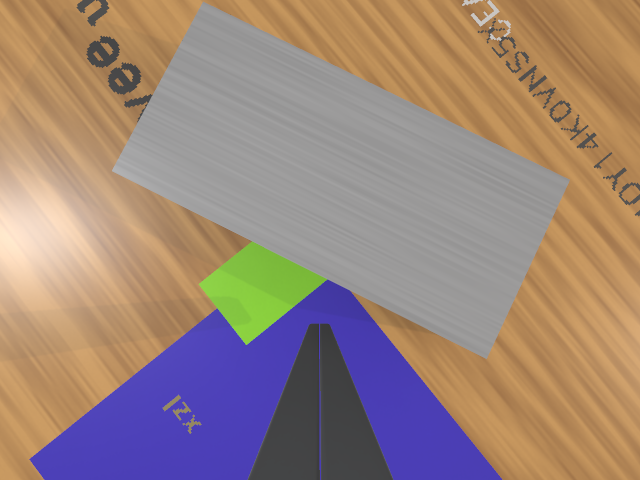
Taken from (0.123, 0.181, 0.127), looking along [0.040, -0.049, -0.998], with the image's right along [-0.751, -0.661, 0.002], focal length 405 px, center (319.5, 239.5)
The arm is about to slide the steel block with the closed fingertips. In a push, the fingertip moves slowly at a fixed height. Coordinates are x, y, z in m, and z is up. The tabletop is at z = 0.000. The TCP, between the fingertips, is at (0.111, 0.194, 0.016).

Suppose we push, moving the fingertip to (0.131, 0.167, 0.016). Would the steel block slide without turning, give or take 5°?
Yes.
